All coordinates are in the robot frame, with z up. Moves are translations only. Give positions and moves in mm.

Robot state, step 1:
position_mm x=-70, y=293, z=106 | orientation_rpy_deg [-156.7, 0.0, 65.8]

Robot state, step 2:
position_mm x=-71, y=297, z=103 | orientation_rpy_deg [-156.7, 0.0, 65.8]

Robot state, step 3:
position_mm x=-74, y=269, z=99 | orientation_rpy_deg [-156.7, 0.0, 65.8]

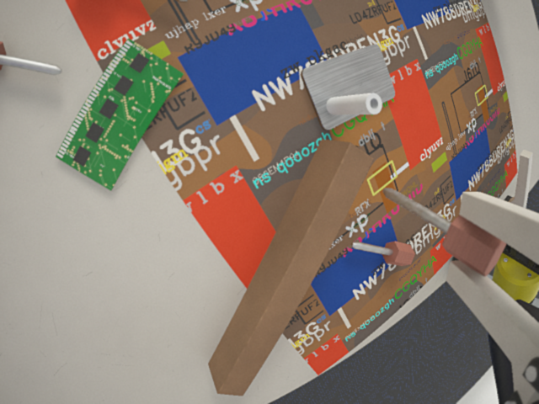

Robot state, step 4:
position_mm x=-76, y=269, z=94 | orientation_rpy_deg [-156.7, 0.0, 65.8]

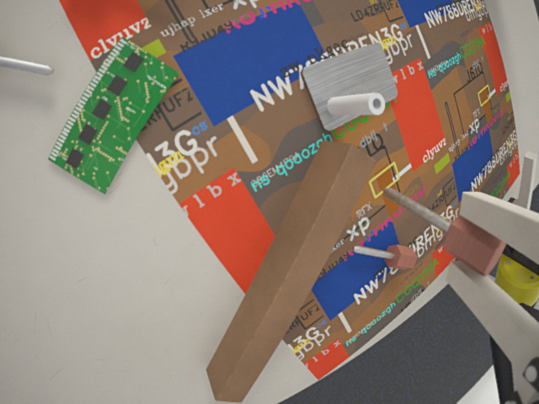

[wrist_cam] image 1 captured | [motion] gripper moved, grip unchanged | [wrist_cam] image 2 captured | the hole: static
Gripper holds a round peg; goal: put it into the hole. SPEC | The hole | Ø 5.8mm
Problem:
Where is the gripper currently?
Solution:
x=-76, y=269, z=94
